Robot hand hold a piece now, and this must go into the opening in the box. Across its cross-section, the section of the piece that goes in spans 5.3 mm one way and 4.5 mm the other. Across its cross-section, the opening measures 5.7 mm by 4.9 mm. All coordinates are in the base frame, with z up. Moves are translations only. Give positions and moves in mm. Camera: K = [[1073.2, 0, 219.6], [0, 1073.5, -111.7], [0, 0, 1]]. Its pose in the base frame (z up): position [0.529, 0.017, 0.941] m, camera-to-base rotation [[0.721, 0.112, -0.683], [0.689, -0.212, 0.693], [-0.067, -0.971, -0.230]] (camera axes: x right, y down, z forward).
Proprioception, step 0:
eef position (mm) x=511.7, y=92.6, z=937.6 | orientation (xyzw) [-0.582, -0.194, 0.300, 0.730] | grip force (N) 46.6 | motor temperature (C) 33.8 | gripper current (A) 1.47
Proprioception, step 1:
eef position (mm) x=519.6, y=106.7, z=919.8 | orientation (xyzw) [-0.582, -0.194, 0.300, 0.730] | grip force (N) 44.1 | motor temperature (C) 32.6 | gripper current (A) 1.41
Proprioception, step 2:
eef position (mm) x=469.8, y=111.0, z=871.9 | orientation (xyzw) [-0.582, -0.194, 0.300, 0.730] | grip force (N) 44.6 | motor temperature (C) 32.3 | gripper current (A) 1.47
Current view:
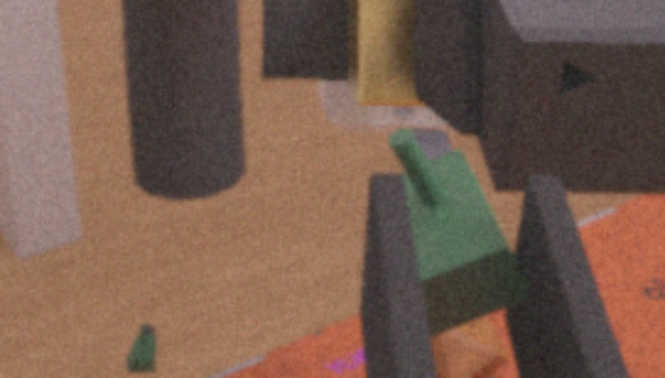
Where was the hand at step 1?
x=519.6, y=106.7, z=919.8
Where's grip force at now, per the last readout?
44.6 N
